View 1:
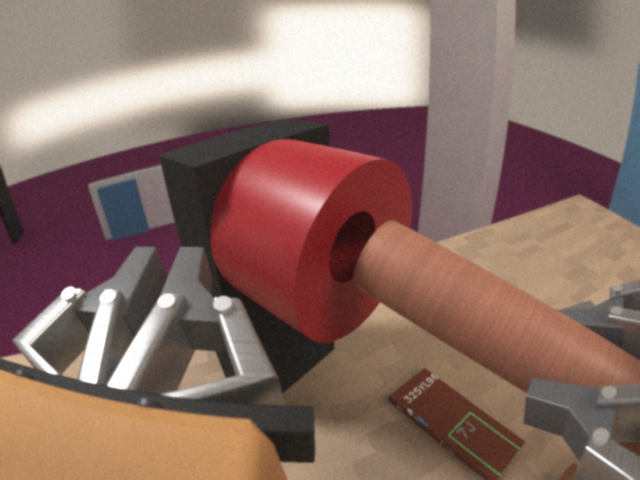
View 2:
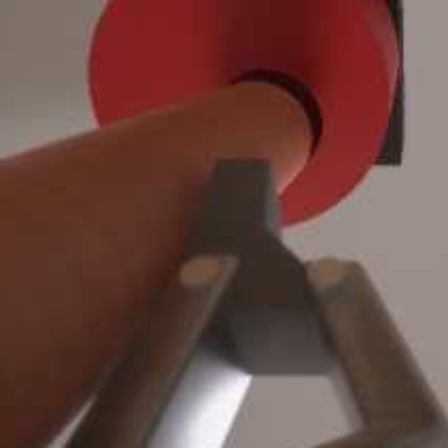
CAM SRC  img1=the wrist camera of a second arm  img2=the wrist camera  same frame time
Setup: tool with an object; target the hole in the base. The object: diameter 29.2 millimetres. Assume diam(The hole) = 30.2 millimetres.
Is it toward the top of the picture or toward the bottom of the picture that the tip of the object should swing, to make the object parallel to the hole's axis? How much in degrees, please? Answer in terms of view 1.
Down, 7°

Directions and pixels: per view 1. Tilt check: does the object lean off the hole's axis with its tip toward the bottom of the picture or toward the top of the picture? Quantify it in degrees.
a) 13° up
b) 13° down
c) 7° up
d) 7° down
c

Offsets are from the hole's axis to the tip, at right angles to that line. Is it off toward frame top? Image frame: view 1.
Yes

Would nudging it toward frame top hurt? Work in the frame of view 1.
Yes

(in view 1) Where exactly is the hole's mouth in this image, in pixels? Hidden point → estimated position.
(354, 247)

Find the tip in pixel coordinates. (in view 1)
(377, 254)

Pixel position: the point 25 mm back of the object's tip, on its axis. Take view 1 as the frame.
(433, 287)

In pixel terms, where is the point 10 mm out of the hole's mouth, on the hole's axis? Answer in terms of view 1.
(375, 256)

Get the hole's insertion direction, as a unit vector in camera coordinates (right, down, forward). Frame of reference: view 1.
[-0.74, -0.32, 0.59]

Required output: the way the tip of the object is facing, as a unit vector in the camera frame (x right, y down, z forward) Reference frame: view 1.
[-0.74, -0.45, 0.50]

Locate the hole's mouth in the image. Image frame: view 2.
(268, 122)

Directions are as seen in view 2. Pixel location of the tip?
(256, 136)

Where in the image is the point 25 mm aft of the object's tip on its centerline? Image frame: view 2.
(227, 154)

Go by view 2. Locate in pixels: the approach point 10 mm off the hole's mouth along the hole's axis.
(259, 134)

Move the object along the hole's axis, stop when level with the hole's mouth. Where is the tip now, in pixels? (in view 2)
(265, 124)

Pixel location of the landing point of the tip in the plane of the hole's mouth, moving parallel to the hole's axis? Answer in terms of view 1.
(355, 245)

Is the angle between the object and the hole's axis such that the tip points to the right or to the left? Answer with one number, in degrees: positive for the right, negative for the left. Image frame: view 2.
0

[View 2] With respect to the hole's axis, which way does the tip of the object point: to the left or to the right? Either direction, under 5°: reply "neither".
neither
